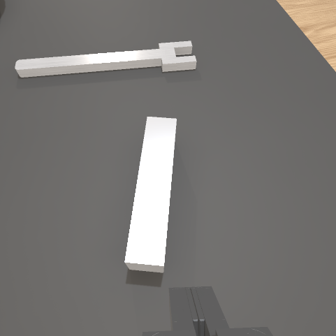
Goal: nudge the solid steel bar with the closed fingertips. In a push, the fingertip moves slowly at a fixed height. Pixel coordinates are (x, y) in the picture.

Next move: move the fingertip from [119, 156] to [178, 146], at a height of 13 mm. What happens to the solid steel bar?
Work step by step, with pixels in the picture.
In the picture, it goes mostly right.
The center of mass is at [154, 189].
The push's line passes above the center of mass.
Pushing right, above the center of mass, turns it clockwise.
Answer: It slides, and turns clockwise by about 35° (seen from above).
